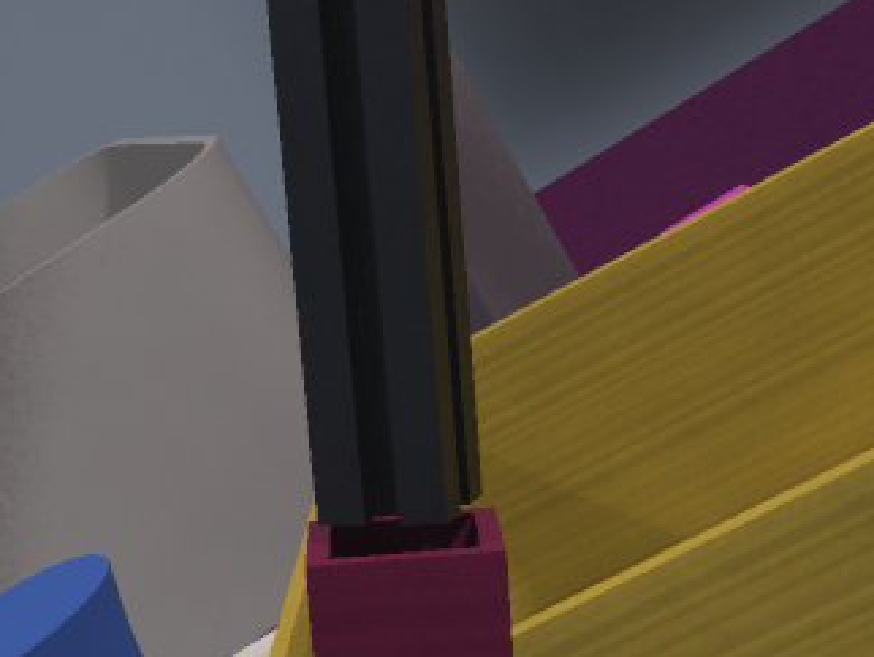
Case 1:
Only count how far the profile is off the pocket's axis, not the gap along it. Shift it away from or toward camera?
Toward
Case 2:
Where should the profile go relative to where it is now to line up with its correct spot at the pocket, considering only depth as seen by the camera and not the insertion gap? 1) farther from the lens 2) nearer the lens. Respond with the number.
2
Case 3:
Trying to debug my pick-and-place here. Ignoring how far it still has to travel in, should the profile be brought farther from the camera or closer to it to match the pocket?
Closer
